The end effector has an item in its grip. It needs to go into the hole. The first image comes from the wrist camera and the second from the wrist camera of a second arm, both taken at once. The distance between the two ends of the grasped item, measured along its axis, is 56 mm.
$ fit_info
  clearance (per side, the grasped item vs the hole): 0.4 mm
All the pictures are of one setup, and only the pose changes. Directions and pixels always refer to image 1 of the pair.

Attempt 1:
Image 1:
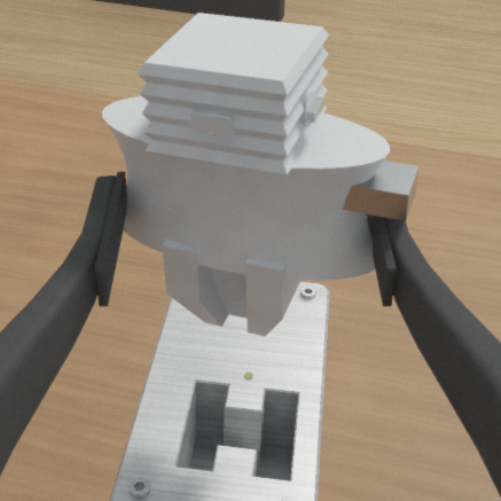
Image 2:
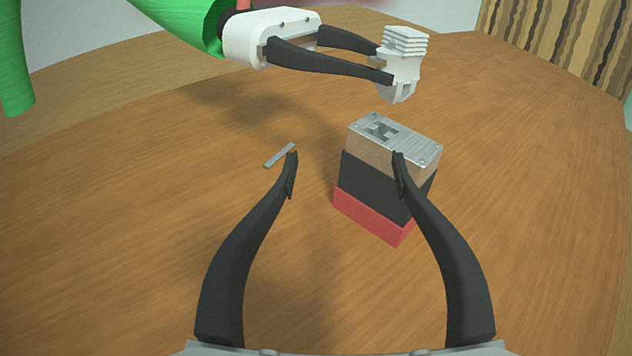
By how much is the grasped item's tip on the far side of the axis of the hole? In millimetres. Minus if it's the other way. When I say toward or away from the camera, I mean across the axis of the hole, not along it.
+3.4
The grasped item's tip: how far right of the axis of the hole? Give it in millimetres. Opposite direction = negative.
+0.1
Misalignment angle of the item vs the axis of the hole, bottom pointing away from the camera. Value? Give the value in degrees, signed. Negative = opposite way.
-0.3
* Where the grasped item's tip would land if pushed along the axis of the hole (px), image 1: [241, 414]

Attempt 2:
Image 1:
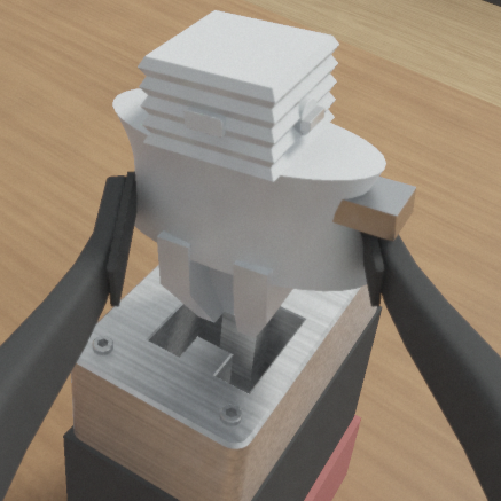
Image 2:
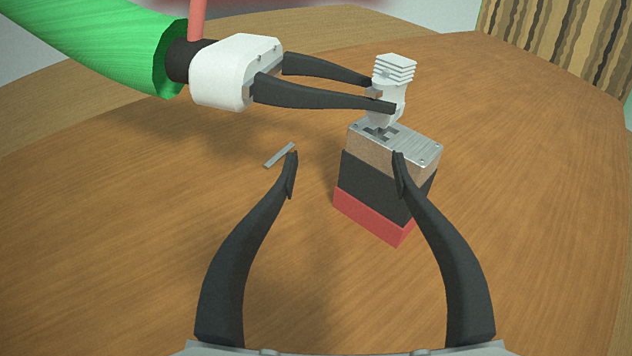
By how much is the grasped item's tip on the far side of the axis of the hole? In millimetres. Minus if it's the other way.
-0.9
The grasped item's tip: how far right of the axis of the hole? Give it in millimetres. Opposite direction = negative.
+2.2
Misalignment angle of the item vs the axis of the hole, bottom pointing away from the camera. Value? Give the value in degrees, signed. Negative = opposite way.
-2.3
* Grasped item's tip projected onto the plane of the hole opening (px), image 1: [238, 333]

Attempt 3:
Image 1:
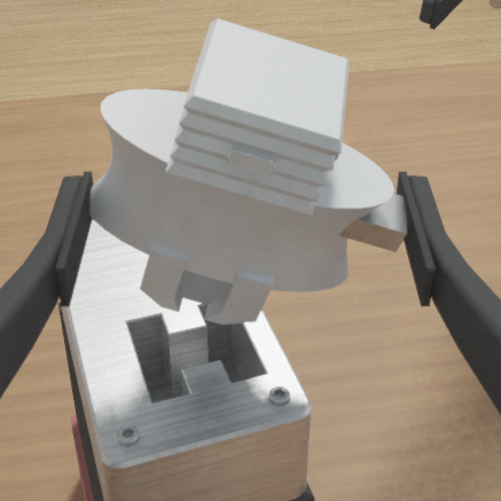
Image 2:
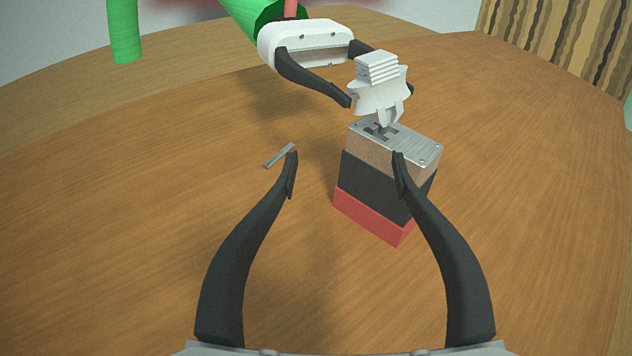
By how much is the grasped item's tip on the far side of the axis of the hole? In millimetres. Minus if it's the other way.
+4.1
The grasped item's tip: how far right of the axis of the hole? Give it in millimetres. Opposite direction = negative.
+1.1
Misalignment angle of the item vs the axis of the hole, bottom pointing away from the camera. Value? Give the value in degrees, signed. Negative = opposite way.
+11.7
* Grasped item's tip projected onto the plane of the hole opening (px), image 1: [199, 331]

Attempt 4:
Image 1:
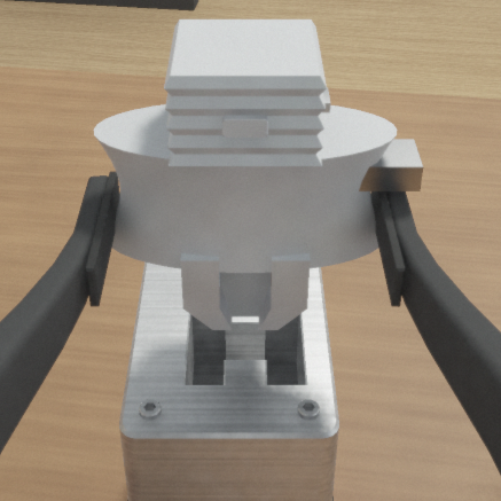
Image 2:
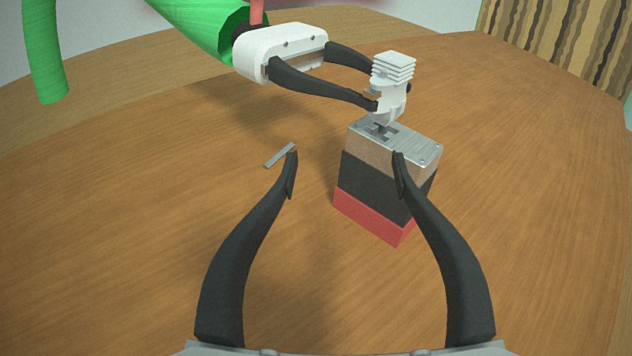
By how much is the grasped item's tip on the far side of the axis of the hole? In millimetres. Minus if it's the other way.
0.0
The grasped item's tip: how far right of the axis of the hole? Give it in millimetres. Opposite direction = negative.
0.0
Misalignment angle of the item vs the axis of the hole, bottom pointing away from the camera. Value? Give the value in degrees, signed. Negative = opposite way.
0.0
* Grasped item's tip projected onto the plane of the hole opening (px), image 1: [245, 340]

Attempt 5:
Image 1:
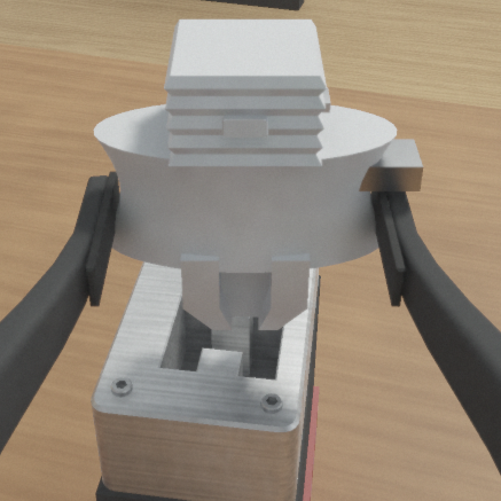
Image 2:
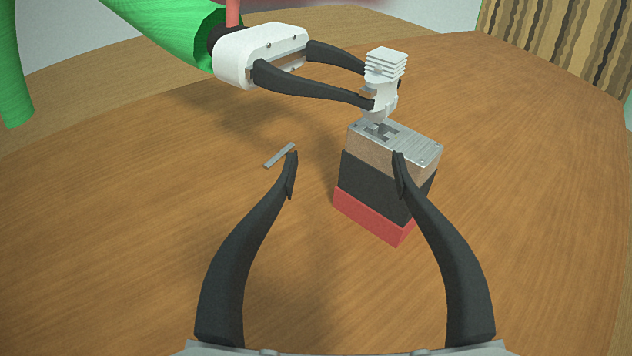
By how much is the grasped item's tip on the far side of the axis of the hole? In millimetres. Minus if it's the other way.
-5.0
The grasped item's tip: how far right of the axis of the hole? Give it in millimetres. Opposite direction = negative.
+3.9
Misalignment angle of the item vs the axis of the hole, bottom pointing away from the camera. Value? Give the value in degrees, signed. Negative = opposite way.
0.0
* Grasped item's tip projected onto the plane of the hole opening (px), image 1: [245, 349]
